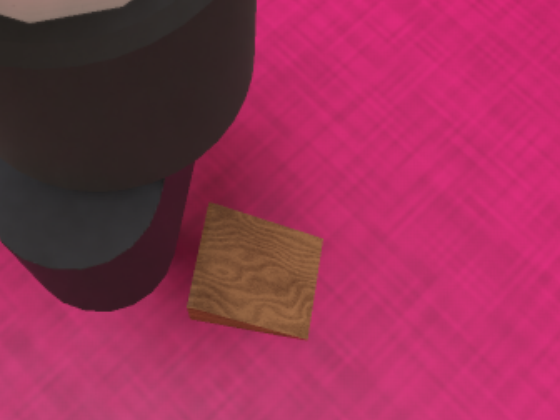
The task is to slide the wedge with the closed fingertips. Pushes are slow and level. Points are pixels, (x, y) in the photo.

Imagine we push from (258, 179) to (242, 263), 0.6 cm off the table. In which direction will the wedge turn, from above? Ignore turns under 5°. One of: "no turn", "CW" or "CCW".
no turn
